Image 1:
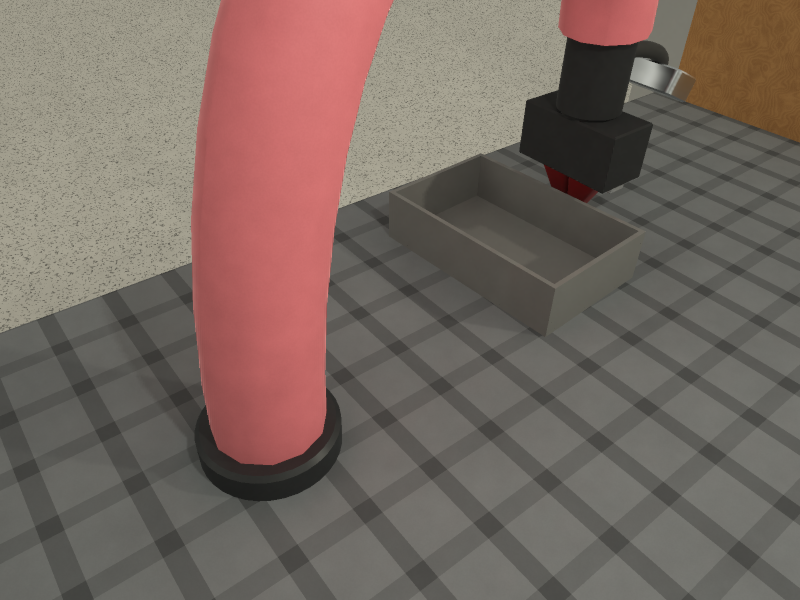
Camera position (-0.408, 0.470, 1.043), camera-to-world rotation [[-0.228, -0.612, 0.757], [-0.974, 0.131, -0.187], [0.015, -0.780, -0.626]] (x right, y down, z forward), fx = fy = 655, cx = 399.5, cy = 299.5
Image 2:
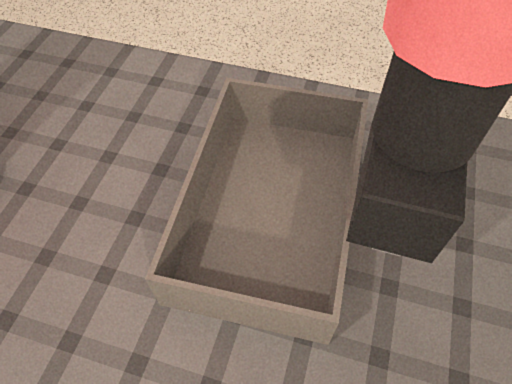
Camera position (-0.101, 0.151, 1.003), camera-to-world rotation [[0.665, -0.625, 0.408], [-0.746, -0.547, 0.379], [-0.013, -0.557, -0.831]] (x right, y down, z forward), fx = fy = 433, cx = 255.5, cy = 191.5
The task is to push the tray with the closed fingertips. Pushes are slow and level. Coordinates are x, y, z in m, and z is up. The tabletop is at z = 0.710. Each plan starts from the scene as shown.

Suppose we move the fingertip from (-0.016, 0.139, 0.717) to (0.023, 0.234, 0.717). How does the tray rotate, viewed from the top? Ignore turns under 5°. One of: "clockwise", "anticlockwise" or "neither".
clockwise

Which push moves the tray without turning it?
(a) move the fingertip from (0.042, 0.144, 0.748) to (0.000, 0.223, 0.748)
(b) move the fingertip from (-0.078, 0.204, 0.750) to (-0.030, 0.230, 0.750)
(b)

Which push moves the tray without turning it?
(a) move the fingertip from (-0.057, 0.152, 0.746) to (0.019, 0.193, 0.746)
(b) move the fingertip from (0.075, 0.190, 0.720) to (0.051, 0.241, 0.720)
(b)

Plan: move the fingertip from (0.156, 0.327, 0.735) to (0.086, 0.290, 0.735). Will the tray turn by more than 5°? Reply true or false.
false

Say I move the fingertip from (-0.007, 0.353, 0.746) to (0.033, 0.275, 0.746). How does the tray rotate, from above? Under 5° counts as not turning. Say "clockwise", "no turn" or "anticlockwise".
no turn

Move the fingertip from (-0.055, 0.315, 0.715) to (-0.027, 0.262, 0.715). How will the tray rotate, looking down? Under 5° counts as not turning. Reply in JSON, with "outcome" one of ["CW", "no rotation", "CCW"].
{"outcome": "CCW"}
